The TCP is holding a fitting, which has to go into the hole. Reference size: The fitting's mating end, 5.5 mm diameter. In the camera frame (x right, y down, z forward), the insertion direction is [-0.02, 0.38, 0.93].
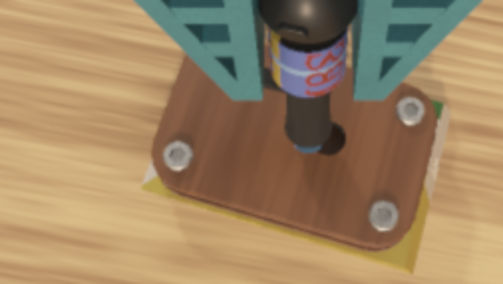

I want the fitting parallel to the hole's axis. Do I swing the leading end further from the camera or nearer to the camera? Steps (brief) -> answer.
Leading end at [308, 139]
30 mm back along its center line: [308, 49]
If it were straight, that would be at [311, 83]
The difference has a component of 35.3 px further from the camera
At about 6.32 px/mm, that's 35.3 / 6.32 = 5.6 mm
Its tail end leans asin(5.6 / 30) = 11° that way, so its leading end points nearer to the camera
So: Further
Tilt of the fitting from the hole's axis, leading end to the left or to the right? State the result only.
Right
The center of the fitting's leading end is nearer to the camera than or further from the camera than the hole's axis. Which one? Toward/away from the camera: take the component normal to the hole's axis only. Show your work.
Leading end at [308, 139], hole at [328, 138]
Gap along the axis ≈ 0.6 mm
Pushed straight in, it lands at [308, 140]
Its miss has a component of 4.8 px nearer to the camera
Scale that way ≈ 5.36 px/mm
Offset = 4.8 / 5.36 = 0.9 mm
So: Nearer
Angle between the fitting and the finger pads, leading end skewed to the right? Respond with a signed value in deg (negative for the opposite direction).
0
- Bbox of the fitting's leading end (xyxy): [292, 126, 323, 153]
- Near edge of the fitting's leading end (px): [306, 153]
